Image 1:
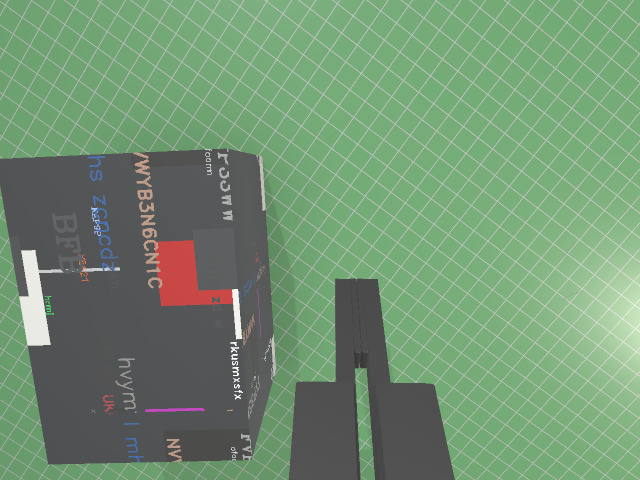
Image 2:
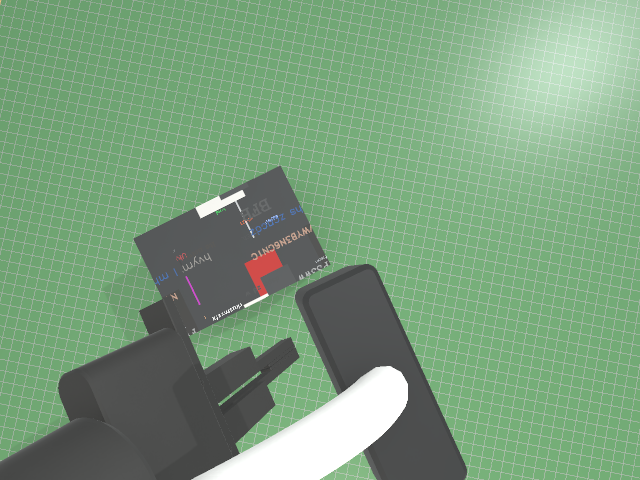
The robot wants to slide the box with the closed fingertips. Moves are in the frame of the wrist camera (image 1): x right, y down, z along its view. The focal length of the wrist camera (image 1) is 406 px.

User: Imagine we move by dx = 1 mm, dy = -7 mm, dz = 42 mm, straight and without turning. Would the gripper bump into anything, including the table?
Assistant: No.

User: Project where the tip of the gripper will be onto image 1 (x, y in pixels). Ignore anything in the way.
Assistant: [350, 261]

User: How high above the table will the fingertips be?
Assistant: 9 mm

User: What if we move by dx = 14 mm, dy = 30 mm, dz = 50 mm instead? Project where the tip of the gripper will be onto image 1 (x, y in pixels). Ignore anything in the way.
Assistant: [375, 335]

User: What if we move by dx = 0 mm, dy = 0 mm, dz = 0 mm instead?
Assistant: [355, 286]

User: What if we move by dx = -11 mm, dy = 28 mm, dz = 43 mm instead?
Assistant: [325, 334]

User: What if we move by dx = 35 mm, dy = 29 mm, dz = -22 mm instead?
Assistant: [471, 385]

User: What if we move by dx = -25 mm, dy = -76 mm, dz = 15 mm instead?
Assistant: [291, 95]

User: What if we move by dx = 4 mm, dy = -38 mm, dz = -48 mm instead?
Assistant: [389, 154]

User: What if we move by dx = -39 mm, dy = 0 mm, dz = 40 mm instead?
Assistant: [264, 276]
